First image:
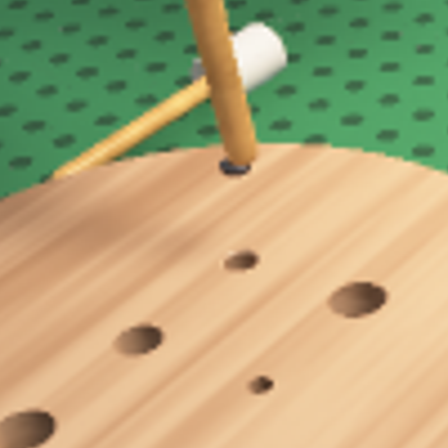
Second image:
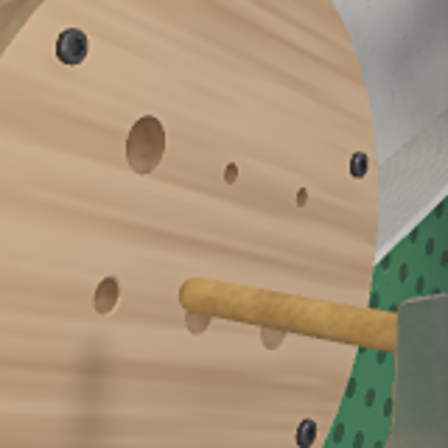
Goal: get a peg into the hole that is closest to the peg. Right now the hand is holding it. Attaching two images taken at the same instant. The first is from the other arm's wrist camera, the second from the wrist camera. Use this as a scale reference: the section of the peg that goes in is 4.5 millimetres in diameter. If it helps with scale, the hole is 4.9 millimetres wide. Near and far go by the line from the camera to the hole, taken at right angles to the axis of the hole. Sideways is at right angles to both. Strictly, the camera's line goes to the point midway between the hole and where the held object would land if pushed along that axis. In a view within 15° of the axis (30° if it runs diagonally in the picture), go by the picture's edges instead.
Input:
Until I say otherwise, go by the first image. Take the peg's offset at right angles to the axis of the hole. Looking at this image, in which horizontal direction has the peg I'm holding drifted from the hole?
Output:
To the right.
